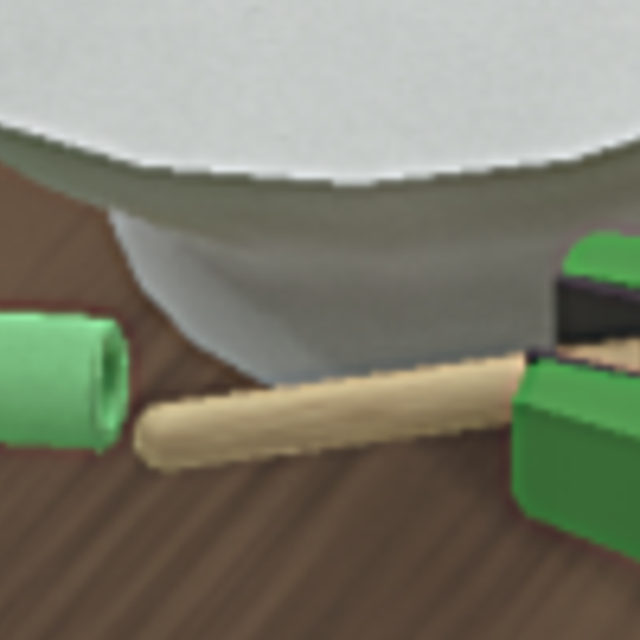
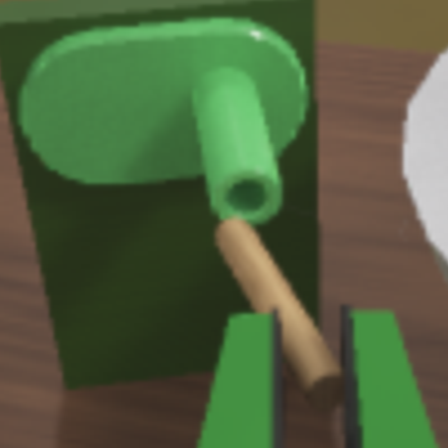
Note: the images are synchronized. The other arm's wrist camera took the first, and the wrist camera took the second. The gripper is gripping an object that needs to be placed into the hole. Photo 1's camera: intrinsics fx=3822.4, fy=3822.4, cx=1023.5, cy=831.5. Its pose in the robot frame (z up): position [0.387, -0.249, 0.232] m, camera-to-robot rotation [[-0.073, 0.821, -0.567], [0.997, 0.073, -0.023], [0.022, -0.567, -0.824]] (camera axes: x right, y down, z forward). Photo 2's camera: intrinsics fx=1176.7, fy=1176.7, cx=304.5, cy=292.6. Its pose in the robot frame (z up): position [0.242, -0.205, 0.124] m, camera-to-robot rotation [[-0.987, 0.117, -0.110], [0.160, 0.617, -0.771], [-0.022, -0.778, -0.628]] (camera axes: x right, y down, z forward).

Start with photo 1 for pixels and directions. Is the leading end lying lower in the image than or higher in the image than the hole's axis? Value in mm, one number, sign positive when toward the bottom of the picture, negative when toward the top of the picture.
3.4
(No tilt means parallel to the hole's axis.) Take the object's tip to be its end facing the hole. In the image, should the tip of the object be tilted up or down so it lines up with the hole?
up
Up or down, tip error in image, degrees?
Down 12°
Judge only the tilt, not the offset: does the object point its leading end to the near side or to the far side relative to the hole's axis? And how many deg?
near side, 1 degree
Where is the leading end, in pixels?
(135, 441)
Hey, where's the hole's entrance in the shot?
(112, 385)
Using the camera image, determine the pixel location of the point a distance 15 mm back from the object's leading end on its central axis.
(371, 409)
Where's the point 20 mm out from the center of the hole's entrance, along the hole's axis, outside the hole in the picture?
(429, 408)
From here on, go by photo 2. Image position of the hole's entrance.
(247, 199)
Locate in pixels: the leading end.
(229, 228)
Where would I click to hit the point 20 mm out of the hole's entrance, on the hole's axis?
(272, 312)
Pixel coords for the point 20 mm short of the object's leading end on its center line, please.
(285, 320)
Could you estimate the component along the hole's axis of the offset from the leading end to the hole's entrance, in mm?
1.5 mm
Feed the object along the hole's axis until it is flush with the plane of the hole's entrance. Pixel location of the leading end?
(228, 220)
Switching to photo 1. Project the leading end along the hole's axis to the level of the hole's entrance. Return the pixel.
(111, 439)
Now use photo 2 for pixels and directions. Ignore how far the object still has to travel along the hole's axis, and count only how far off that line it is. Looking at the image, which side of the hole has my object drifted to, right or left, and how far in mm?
Left, 2.6 mm
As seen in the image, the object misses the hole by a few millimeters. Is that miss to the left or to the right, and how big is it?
To the left, 2.6 mm
